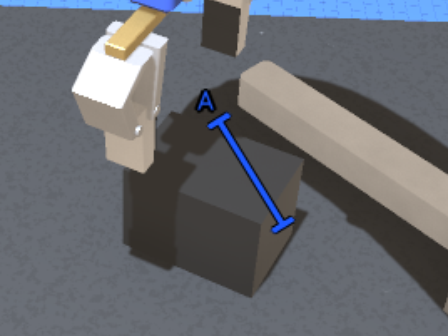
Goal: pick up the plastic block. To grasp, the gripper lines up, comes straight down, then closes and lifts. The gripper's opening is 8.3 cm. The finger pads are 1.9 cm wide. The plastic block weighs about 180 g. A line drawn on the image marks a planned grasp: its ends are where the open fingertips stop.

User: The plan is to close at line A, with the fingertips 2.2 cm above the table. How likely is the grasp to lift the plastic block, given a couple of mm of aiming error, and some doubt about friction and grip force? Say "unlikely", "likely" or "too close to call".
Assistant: unlikely
